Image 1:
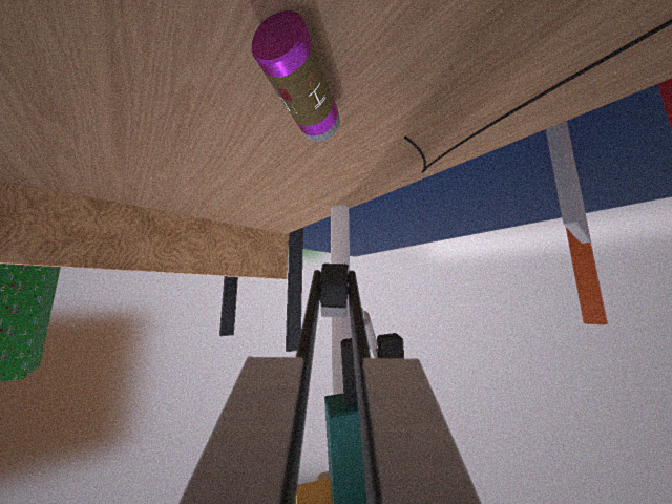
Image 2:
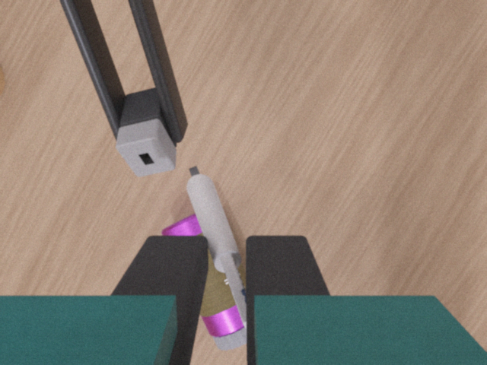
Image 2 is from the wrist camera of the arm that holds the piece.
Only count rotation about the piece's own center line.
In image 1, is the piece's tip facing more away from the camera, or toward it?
Toward
